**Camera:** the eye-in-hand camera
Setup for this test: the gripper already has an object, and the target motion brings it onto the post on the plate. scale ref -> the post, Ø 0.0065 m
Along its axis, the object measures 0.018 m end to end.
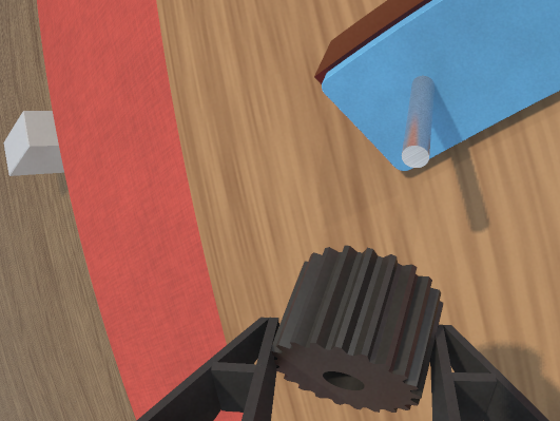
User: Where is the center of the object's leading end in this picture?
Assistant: [371, 290]

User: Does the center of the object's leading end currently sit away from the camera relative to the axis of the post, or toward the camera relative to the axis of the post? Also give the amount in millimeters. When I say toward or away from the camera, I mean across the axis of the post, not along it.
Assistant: toward, 2 mm

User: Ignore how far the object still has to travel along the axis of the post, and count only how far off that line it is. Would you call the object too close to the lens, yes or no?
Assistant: Yes

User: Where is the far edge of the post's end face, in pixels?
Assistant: [413, 167]

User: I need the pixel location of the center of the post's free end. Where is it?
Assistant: [415, 156]

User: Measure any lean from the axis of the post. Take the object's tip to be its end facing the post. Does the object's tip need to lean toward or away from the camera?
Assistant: It needs to lean away from the camera.

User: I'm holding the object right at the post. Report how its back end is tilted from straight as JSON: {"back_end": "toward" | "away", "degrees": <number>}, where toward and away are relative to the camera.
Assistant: {"back_end": "away", "degrees": 10}

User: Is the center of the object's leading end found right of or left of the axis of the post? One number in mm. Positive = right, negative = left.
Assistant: -5

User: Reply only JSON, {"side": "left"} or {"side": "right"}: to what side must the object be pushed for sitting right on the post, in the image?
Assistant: {"side": "right"}

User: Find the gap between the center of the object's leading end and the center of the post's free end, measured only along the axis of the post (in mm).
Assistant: 44 mm

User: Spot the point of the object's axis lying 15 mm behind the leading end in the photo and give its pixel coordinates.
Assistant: [347, 367]

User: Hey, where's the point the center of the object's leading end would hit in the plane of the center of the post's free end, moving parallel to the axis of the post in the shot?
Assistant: [395, 147]

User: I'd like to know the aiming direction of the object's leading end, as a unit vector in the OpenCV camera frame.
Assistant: [0.26, -0.84, 0.47]
